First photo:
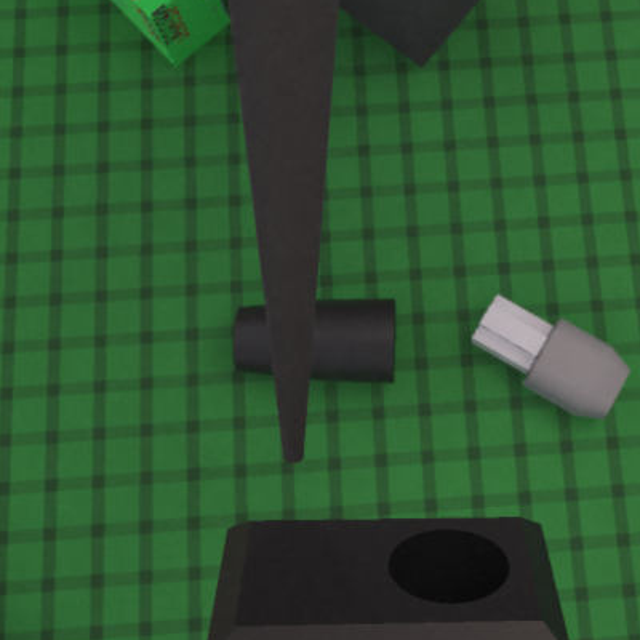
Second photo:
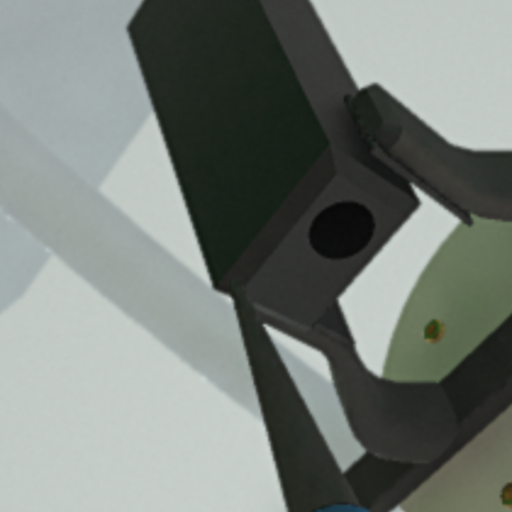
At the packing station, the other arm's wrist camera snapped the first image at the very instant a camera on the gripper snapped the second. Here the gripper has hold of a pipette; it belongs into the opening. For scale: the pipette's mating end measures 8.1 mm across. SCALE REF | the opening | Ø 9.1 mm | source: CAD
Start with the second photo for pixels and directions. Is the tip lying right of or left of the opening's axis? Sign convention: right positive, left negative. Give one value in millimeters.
-15.5
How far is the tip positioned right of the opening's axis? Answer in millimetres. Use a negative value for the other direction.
-15.5
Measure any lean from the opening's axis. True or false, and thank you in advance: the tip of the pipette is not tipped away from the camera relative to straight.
True
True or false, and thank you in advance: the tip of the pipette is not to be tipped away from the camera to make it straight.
False
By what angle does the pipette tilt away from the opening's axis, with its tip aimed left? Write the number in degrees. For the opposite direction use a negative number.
+1
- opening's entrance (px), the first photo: [448, 564]
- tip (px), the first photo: [293, 457]
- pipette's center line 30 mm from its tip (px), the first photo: [286, 103]
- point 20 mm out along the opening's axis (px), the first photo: [457, 319]
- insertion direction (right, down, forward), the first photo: [-0.03, 0.96, 0.29]
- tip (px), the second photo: [234, 283]
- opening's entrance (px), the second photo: [342, 231]
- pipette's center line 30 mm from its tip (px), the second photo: [303, 460]
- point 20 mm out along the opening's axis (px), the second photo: [389, 333]
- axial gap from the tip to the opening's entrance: 3.3 mm
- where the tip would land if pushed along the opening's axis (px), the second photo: [228, 266]
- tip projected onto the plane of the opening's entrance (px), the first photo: [293, 493]
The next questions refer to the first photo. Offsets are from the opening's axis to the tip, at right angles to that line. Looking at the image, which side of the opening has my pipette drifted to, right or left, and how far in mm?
Left, 12.2 mm
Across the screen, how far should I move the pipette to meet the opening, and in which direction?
12.2 mm to the right
